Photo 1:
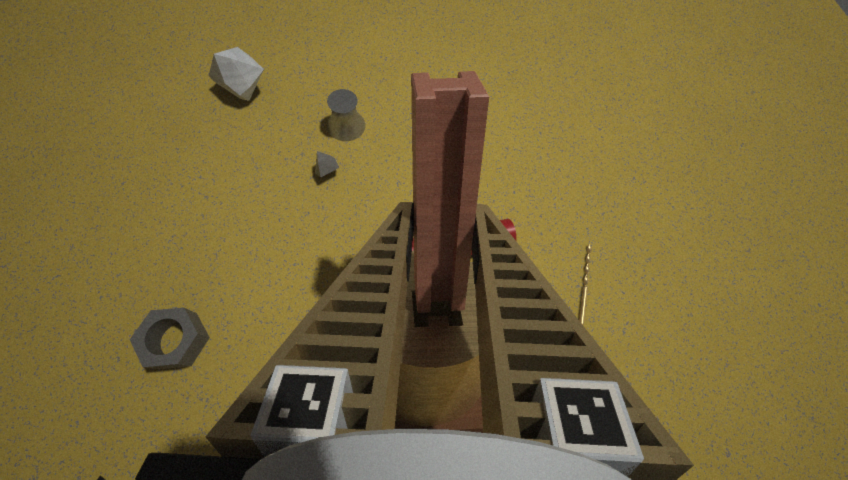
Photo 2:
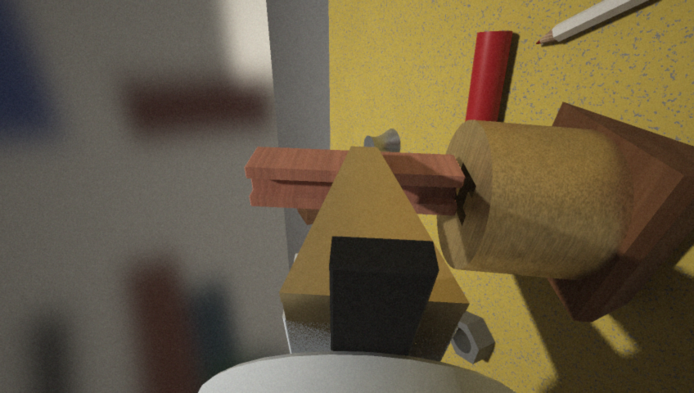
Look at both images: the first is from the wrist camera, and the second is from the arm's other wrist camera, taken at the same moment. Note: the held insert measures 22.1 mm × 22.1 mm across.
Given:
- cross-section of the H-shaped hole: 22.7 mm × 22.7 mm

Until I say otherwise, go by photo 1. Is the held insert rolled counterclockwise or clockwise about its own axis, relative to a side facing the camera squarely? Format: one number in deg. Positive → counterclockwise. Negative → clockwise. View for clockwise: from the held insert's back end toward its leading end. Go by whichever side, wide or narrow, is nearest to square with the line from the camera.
9
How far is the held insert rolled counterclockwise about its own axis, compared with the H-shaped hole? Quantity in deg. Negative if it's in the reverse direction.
0
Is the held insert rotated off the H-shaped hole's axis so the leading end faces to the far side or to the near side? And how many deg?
far side, 1 degree
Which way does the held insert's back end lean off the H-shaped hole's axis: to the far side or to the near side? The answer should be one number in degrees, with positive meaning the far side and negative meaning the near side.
-1
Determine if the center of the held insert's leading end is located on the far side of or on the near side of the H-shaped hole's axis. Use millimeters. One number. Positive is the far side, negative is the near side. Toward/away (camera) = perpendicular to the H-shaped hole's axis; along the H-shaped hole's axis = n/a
5.9
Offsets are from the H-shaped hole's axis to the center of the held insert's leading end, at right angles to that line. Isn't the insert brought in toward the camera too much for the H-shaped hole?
No
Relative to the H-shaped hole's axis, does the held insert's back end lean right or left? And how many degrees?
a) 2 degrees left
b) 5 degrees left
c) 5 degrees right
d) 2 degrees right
a
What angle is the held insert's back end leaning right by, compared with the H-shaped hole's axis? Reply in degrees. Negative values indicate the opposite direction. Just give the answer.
-2
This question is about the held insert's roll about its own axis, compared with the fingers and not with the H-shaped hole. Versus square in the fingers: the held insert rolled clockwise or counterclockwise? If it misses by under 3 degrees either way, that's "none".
counterclockwise
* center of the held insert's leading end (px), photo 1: (438, 294)
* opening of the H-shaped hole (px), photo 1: (436, 307)
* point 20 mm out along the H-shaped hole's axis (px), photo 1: (439, 278)
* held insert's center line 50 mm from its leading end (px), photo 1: (442, 212)
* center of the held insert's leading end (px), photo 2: (454, 184)
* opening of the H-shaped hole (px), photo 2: (462, 193)
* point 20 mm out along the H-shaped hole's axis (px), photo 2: (421, 190)
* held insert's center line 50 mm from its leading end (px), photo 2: (354, 180)
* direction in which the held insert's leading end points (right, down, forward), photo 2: [1.00, 0.05, -0.04]
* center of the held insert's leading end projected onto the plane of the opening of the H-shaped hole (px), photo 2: (460, 185)
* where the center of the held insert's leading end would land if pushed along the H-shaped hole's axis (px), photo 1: (437, 298)
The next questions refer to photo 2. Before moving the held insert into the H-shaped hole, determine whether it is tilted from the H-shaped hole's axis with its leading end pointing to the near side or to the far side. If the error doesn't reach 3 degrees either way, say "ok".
ok
